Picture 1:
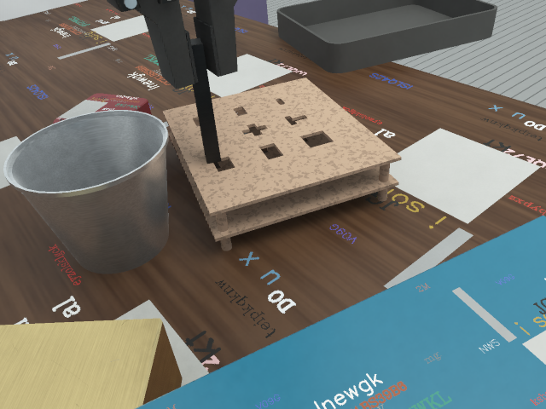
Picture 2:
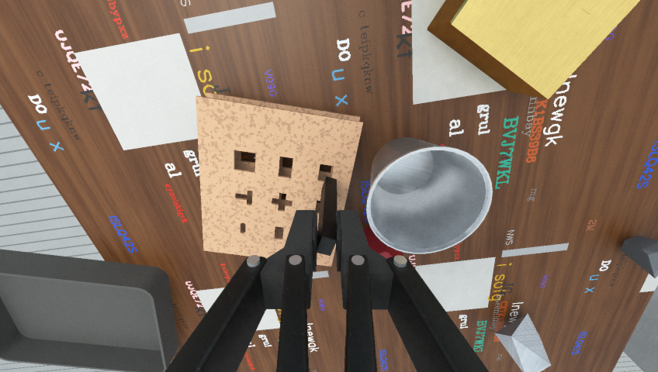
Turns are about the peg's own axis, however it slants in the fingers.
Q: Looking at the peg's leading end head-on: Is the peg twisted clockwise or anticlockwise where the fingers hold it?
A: anticlockwise

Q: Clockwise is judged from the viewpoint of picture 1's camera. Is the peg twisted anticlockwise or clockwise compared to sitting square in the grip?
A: clockwise
